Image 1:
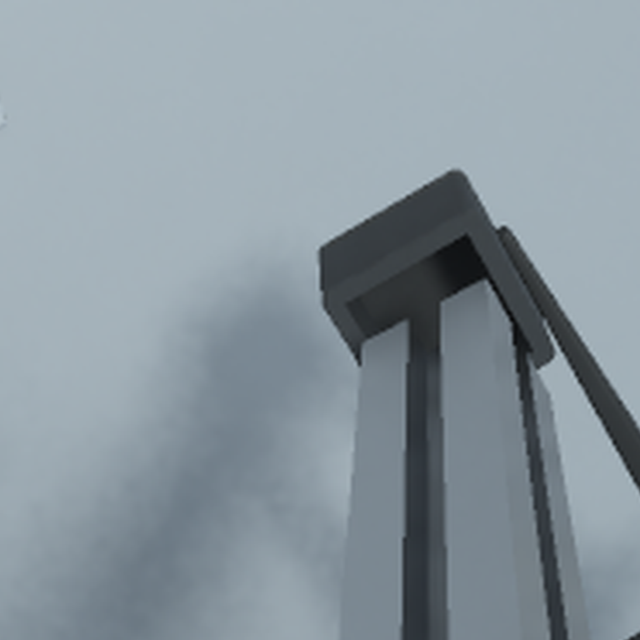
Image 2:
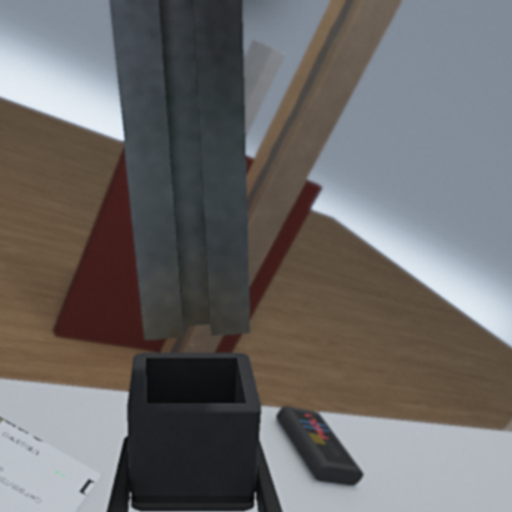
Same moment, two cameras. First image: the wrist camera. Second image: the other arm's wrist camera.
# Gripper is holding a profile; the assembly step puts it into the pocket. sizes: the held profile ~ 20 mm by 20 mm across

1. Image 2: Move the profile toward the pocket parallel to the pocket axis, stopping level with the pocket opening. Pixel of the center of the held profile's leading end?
(195,382)
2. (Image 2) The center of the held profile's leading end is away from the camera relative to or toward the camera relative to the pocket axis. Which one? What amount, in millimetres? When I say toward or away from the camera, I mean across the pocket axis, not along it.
1.7 mm toward
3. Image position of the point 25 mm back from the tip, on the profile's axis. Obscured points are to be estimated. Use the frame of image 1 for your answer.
(460,438)
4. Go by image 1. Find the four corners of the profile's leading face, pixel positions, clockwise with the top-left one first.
(362,343), (486,278), (550,395), (430,455)
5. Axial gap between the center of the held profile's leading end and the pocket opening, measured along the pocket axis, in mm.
15.1 mm
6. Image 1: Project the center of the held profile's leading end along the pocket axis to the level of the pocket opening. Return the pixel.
(448,335)
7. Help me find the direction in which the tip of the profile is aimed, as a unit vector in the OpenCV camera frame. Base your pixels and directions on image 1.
[-0.04, -0.53, 0.84]
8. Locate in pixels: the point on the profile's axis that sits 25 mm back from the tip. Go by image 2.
(188,191)
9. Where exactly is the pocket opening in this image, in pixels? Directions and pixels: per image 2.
(192,379)
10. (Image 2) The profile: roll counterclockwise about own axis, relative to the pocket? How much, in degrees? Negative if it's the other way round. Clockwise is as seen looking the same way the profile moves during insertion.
-1
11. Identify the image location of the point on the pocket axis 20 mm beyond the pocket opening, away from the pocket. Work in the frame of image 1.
(451,373)
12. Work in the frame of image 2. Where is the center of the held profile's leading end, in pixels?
(196,317)
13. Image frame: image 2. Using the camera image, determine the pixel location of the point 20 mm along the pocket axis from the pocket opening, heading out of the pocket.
(194,291)
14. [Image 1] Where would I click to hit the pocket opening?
(440,328)
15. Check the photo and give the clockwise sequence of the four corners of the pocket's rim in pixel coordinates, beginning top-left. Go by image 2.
(146,357), (237,357), (246,403), (141,403)
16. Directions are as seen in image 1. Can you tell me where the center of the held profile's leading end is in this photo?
(457,369)
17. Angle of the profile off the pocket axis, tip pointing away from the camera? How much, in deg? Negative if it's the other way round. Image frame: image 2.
0
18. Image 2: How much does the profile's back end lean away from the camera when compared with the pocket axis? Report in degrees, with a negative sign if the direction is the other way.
0
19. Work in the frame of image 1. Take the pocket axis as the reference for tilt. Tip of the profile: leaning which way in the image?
Right
